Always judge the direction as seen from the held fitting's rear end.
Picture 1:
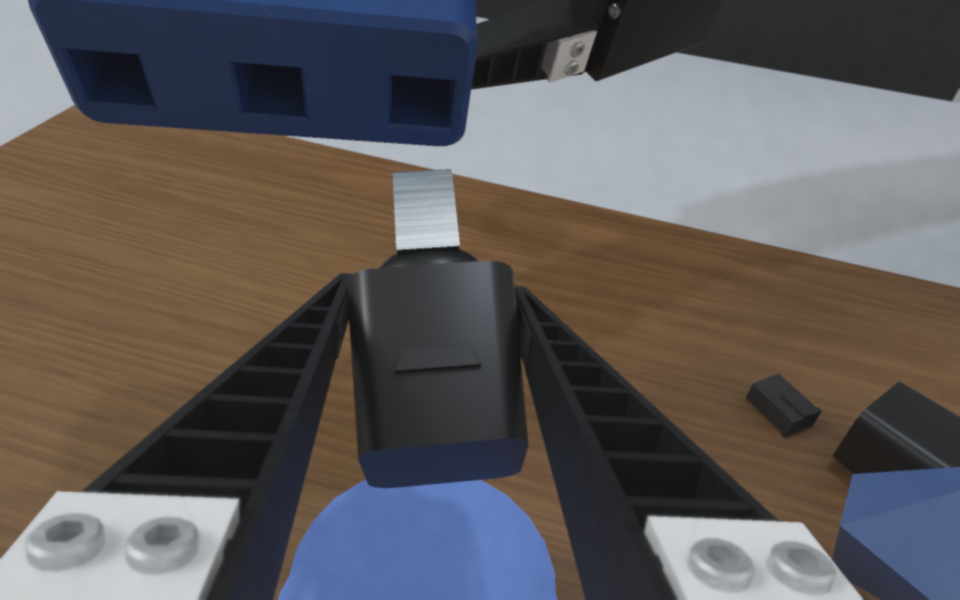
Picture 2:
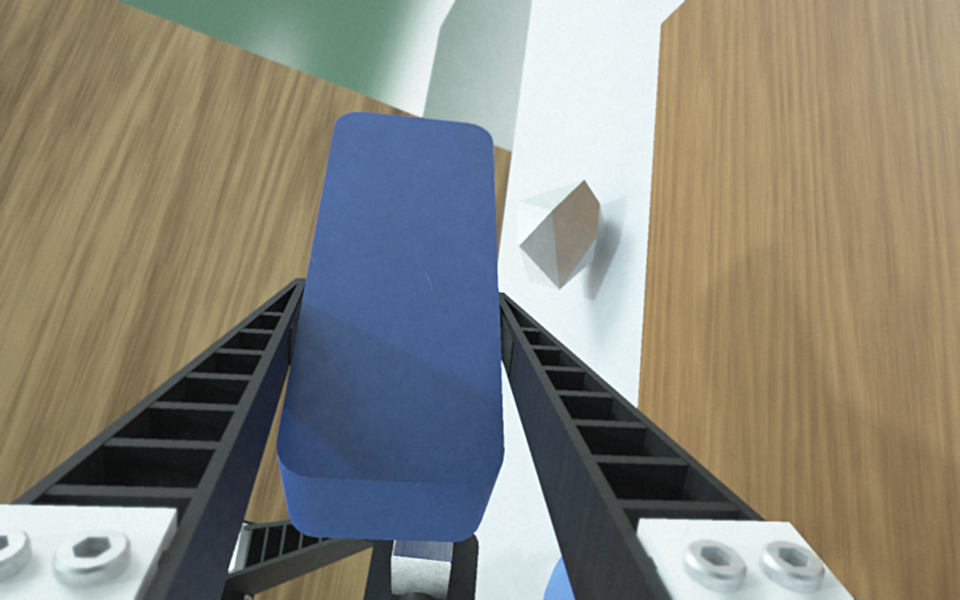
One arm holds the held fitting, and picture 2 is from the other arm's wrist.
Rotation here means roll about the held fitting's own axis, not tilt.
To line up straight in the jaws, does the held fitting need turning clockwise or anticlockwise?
Clockwise
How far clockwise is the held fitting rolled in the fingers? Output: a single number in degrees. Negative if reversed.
-5
